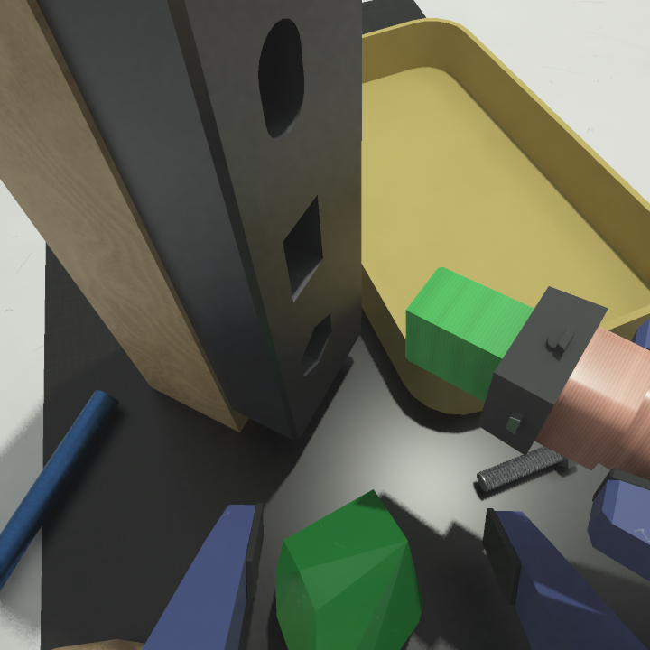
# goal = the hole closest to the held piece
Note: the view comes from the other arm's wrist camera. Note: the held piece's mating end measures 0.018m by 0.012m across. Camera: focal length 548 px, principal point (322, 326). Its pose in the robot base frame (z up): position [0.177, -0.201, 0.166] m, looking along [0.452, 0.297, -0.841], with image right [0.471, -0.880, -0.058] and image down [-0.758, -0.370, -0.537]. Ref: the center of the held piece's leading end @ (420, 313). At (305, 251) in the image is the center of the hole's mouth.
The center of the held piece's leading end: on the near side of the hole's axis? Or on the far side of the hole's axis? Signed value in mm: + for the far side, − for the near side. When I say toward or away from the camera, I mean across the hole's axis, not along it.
6.4

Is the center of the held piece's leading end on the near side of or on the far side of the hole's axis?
Far side

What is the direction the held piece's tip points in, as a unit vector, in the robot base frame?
[0.15, 0.99, -0.05]

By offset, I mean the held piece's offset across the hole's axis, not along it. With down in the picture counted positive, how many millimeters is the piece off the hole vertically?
3.4 mm

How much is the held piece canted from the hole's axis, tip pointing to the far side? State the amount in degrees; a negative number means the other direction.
7

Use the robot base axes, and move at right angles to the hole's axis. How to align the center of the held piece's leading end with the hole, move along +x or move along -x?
-x

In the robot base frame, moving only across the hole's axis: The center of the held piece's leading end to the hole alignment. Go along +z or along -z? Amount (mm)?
+z, 7.2 mm

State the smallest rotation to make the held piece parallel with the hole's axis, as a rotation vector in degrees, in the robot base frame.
[3, 0, 8]
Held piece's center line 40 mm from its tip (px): (626, 417)
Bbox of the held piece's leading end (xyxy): [405, 267, 437, 356]
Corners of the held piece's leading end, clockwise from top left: (437, 267), (433, 317), (405, 356), (405, 309)
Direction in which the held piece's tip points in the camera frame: [-0.80, -0.45, 0.40]
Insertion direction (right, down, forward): [-0.88, -0.37, 0.30]
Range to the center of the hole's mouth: 11.1 cm
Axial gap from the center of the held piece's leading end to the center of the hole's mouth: 25.3 mm
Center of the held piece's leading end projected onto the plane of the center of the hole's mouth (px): (309, 270)
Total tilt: 9 degrees
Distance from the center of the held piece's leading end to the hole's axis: 7.2 mm
